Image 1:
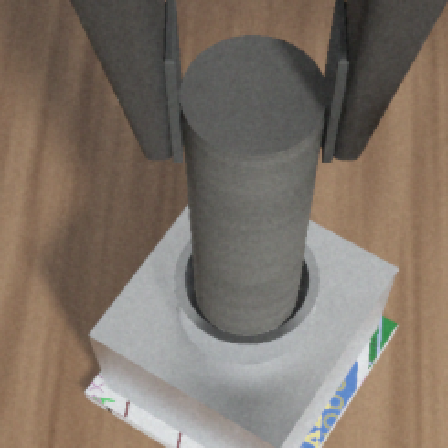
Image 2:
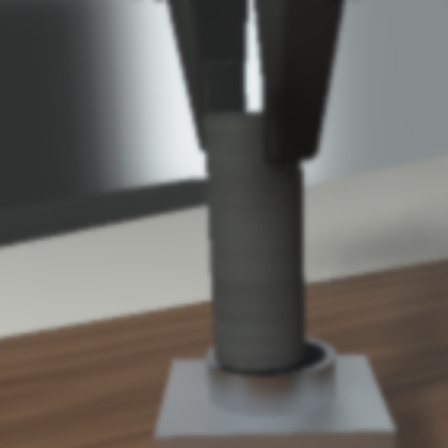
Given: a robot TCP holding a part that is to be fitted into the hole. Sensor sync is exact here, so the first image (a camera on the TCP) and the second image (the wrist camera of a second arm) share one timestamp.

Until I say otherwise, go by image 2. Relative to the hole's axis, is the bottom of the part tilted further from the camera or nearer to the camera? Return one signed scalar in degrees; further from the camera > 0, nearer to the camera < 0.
0.0
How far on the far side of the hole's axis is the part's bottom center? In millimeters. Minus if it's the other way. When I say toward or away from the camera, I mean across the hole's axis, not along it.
-1.6
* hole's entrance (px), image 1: (246, 278)
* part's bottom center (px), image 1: (246, 289)
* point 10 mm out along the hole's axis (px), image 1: (247, 251)
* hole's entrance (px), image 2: (270, 354)
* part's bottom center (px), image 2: (259, 353)
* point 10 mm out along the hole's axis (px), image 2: (269, 312)
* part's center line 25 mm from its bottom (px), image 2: (256, 246)
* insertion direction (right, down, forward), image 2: [0.04, 0.96, 0.28]
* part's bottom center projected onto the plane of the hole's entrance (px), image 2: (260, 356)
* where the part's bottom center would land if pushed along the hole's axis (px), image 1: (246, 291)
